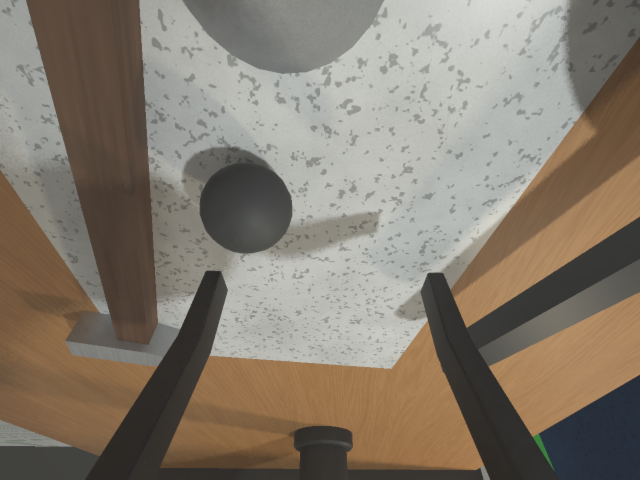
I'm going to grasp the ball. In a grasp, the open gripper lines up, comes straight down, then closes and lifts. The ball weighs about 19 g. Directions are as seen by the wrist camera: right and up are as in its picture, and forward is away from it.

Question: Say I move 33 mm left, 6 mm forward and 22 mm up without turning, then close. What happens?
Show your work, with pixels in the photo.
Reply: Open fingertips: [154, 230] and [344, 231]
Their height above the table: 24 mm
Way in: clear.
The fingers overlap it by 15 mm from their tips.
Width at the pads: 37 mm
Once gripped, the pads press on it about 15° from head-on.
Weight: about 19 g
Center of mass: [247, 208], 9 mm horizontally from the middle of where it's gripped
The pads can hold that.
Answer: It's held firmly, and lifts cleanly.
